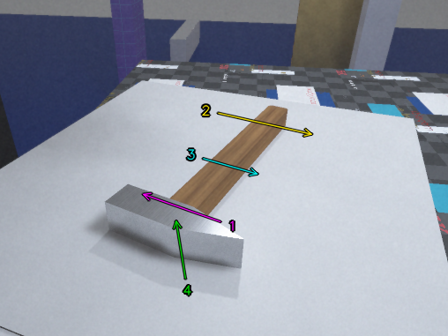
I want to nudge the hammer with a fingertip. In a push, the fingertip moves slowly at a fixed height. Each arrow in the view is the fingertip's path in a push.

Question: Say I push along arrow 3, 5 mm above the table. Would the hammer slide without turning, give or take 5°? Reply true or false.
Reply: false
